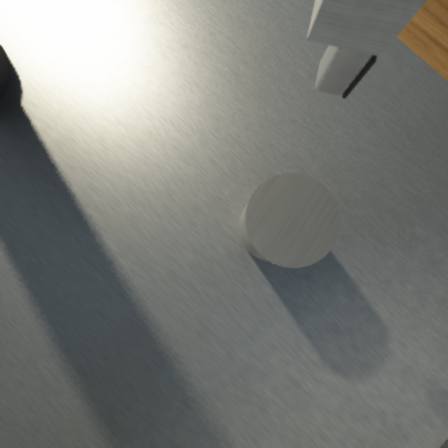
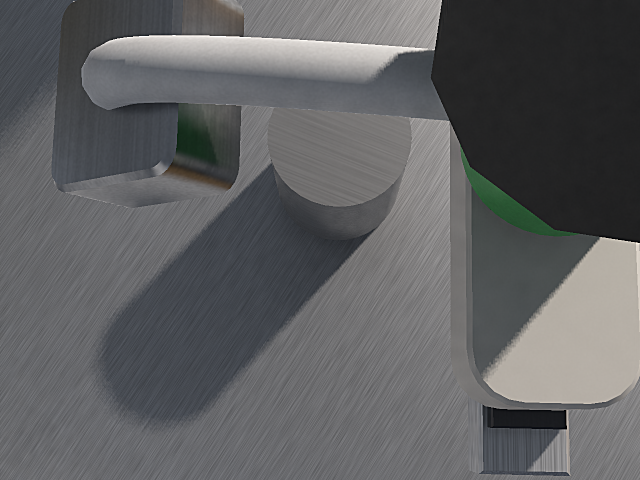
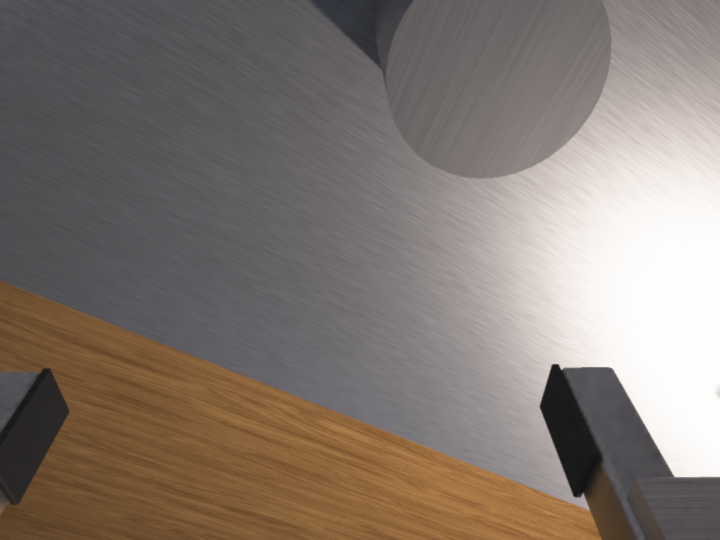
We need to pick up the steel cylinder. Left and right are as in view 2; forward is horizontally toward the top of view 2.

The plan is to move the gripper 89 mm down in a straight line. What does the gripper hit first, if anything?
Nothing
